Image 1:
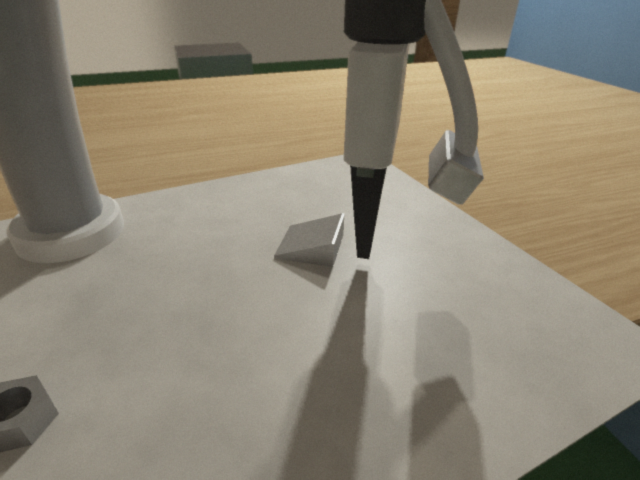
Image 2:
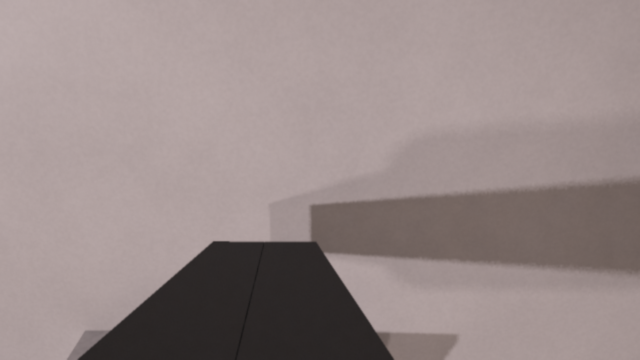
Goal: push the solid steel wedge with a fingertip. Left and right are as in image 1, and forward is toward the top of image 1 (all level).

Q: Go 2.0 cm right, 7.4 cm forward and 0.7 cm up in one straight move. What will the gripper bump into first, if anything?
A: Nothing
